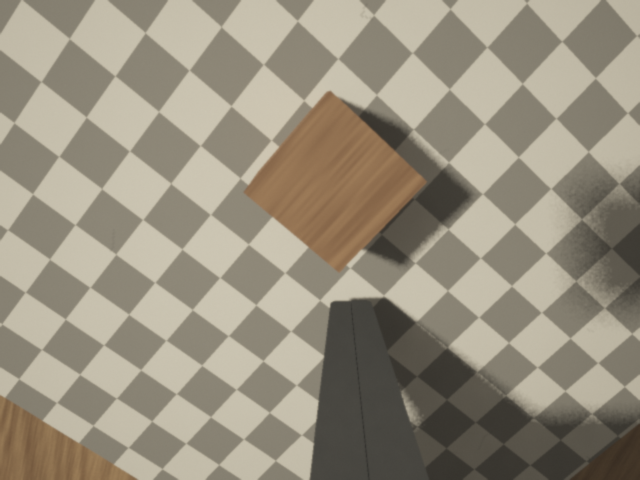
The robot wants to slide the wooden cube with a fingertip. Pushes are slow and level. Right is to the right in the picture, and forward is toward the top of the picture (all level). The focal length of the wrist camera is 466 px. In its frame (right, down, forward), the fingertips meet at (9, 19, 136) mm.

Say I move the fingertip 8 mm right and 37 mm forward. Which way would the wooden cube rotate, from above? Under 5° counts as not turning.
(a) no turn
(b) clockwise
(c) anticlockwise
c

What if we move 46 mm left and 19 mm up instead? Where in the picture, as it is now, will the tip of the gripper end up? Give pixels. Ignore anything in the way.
(172, 338)

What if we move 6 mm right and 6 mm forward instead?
(371, 286)

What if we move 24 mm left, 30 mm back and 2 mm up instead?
(268, 396)
